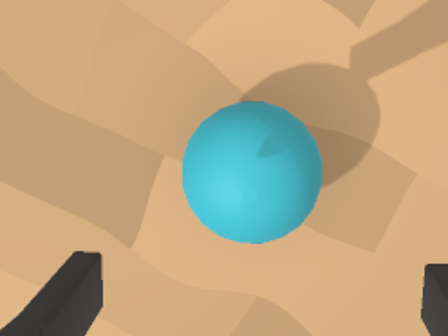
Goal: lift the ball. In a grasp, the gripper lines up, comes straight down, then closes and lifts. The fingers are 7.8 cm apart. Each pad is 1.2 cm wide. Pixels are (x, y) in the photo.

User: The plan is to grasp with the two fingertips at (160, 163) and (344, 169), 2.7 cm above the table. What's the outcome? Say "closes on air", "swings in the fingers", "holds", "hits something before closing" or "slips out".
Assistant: holds
